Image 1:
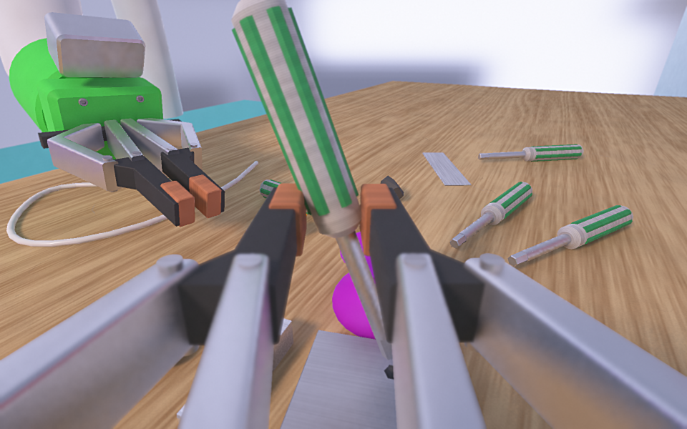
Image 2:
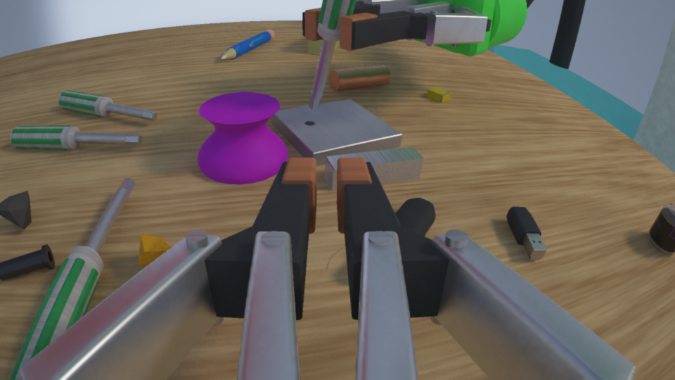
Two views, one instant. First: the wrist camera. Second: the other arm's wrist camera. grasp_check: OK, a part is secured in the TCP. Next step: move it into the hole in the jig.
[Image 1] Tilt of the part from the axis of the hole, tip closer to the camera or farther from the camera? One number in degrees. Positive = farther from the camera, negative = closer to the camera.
-3

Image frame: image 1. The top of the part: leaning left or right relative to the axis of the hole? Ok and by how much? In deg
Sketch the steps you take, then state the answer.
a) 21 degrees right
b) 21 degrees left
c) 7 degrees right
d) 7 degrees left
Tip at (391, 353)
50 mm back along its center line: (347, 241)
If it were straight, that would be at (400, 242)
The difference has a component of 53.5 px left
At about 3.04 px/mm, that's 53.5 / 3.04 = 17.6 mm
Its top leans asin(17.6 / 50) = 21° that way, so its tip points right
Final answer: b

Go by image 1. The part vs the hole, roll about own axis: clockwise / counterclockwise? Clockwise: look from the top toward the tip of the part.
counterclockwise

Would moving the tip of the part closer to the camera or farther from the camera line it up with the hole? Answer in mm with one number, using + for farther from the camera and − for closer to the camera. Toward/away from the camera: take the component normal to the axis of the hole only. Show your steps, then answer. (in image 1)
Image 1: tip at (391, 353), hole at (393, 372)
Image 2: tip at (313, 106), hole at (309, 123)
Let g be the gap along the axis, d the offset away from image 1's camera, and s the offset to the right in image 1
s ≈ -1.3 mm
In image 1 it looks 6.3 mm out along the axis: 0.64 g + 0.77 d = 6.3
In image 2 it looks 10.8 mm out along the axis: 0.9 g - 0.21 d + 0.37 s = 10.8
Solving: g = 12.1 mm, d = -1.9 mm
Final answer: 1.9
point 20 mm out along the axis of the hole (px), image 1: (396, 335)
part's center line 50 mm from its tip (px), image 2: (329, 43)
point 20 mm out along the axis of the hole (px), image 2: (311, 95)
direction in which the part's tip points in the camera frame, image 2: [-0.21, 0.56, 0.80]
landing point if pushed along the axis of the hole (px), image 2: (313, 123)
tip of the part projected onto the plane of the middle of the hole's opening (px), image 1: (389, 375)

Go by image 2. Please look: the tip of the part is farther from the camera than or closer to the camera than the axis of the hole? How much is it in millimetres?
closer, 0.2 mm
